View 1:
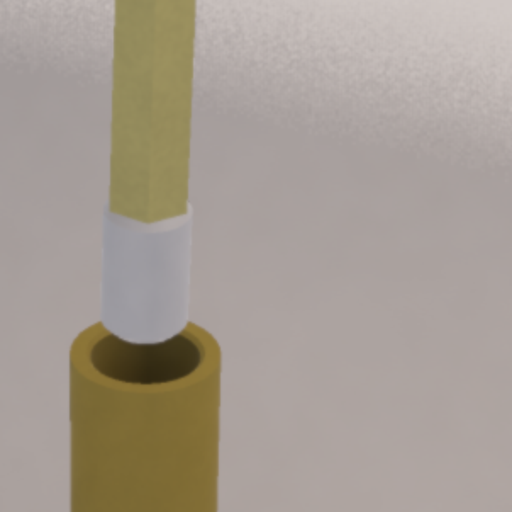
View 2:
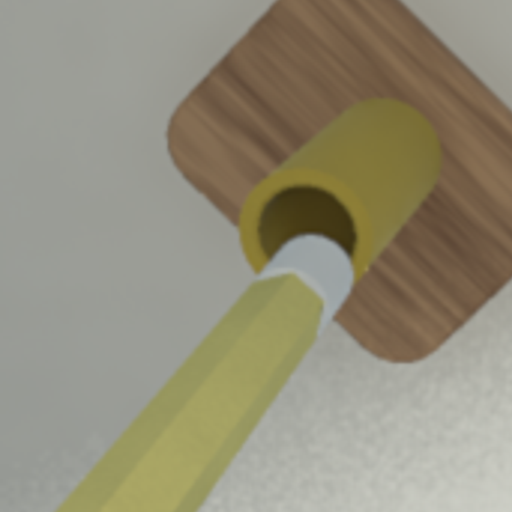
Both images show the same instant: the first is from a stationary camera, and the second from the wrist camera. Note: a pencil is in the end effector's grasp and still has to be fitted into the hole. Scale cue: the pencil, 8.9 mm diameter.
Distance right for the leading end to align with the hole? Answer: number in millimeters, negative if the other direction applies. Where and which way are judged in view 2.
-2.4
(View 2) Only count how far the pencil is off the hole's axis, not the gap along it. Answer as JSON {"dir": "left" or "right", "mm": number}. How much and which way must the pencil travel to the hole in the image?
{"dir": "left", "mm": 2.4}
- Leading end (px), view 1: [143, 325]
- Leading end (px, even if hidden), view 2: [315, 271]
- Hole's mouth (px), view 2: [305, 235]
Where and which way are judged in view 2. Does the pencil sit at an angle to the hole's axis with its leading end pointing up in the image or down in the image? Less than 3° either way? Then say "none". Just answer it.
none
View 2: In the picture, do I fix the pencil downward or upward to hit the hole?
Fix it upward in the picture.
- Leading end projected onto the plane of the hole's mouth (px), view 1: [143, 370]
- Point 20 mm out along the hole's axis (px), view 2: [256, 285]
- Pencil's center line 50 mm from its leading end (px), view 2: [190, 432]
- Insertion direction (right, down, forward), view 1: [-0.02, 0.85, 0.53]
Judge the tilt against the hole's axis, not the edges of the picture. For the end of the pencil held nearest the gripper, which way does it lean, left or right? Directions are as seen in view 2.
right
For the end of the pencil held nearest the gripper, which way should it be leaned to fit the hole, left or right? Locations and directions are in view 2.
left
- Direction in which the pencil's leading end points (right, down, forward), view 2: [0.05, -0.35, 0.94]
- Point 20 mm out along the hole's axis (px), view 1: [147, 182]
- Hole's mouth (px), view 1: [145, 352]
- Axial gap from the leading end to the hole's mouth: 5.4 mm
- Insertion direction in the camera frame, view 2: [0.09, -0.34, 0.93]
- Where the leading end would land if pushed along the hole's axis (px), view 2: [327, 257]
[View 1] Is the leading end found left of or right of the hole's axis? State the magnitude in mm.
Left, 0.2 mm
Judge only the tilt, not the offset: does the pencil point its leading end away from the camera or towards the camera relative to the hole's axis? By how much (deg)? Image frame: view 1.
Away, 2°
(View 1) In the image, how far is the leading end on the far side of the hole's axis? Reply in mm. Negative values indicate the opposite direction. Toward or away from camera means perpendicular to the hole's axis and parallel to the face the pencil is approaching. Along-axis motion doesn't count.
-3.6
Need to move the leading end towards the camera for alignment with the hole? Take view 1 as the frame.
No
